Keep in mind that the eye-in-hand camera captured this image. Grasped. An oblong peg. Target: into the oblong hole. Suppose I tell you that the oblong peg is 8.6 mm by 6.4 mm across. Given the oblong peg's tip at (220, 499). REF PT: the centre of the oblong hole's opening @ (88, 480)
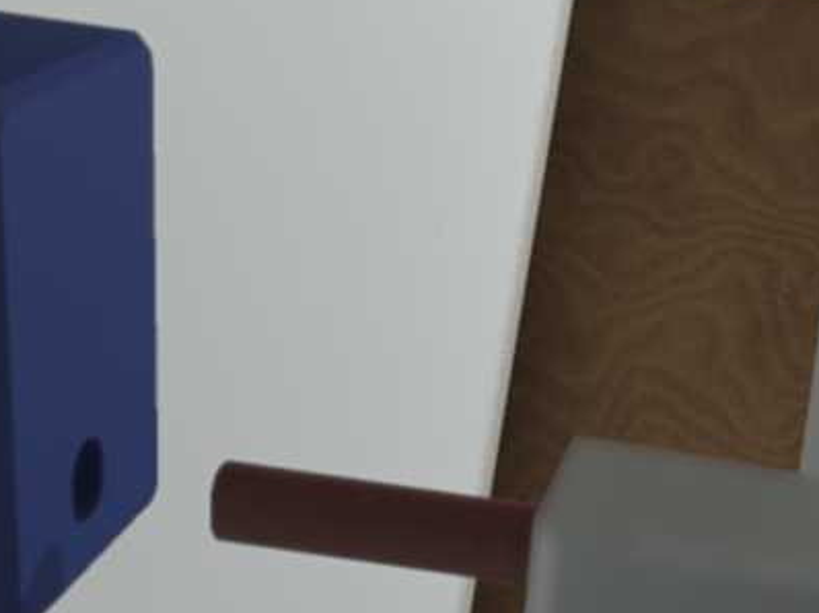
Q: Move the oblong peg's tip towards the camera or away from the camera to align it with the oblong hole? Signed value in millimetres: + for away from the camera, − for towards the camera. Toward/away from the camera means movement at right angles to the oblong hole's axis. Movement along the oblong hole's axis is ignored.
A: 0
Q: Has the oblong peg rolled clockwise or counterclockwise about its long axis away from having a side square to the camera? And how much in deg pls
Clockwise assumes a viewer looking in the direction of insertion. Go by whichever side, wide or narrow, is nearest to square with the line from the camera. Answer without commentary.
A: Counterclockwise, 28°
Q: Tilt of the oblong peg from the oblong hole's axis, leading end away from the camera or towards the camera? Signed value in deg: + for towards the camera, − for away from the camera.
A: 0
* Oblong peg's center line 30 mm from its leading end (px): (512, 542)
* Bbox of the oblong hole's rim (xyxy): [73, 438, 103, 523]
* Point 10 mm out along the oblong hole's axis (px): (185, 495)
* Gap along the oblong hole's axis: 14 mm
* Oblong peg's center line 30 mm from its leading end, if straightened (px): (512, 542)
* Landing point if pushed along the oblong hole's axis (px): (88, 480)
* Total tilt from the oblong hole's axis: 0°
